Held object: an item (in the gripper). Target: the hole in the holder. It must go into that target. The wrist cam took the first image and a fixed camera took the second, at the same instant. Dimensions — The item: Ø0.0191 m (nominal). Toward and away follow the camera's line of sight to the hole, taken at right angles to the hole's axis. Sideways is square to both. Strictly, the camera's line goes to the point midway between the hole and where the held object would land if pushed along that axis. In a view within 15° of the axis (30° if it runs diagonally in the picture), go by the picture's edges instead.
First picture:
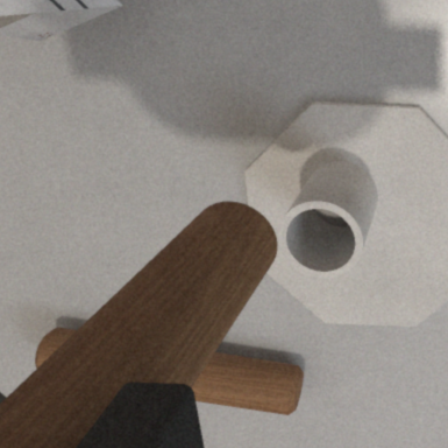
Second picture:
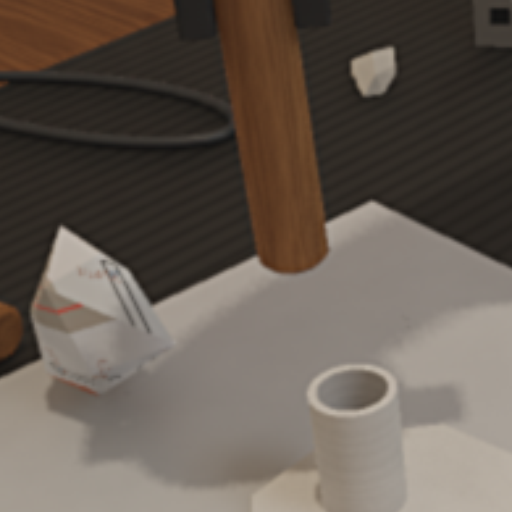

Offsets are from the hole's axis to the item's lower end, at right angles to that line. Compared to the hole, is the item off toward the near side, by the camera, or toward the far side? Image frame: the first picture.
Toward the near side, 7.2 mm.
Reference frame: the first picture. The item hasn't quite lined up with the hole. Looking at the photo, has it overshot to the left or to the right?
It has overshot to the left.
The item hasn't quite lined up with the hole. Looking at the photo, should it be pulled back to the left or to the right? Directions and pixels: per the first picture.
It should be pulled back to the right.
